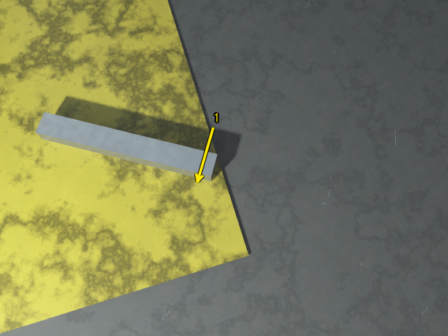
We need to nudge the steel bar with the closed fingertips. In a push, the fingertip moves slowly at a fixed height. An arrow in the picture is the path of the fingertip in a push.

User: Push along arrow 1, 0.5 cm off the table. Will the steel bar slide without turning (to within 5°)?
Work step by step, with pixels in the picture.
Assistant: The push goes from (213, 128) to (197, 181).
In the picture, it goes mostly down.
The center of mass is at (127, 146).
The push's line passes right of the center of mass.
Pushing down, right of the center of mass, turns it clockwise.
Answer: No
